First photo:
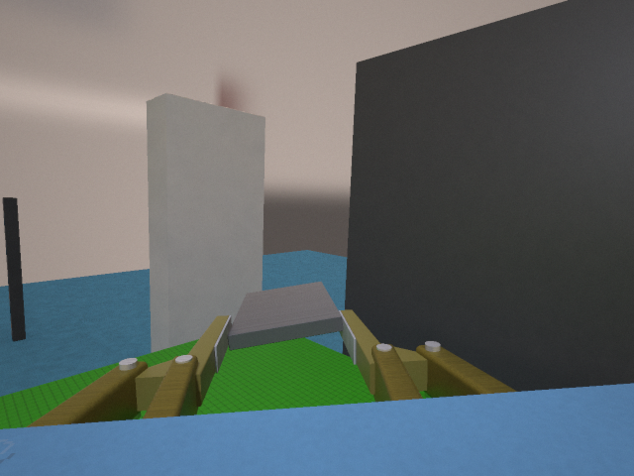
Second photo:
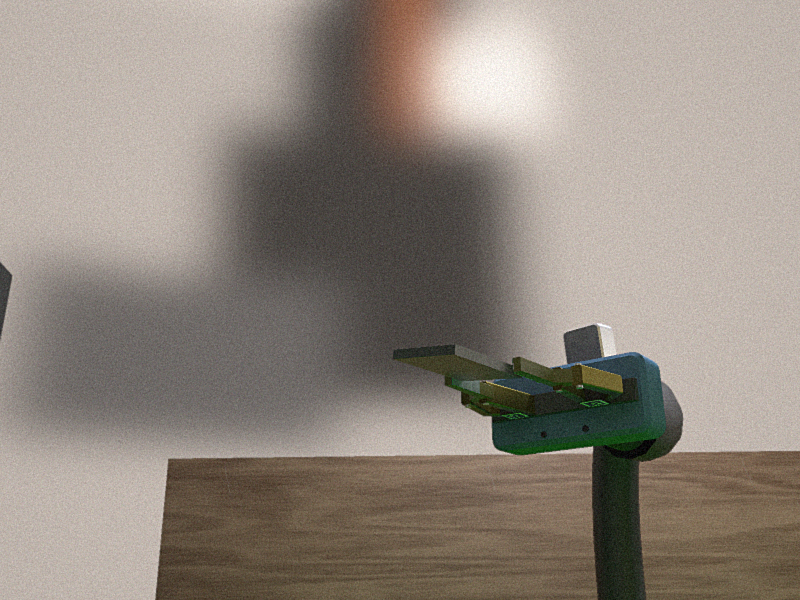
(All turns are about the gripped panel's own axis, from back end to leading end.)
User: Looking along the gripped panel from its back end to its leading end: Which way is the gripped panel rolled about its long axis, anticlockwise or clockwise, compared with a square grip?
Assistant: anticlockwise
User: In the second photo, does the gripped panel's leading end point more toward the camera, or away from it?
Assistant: toward
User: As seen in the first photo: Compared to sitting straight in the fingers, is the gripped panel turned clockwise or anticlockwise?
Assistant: anticlockwise
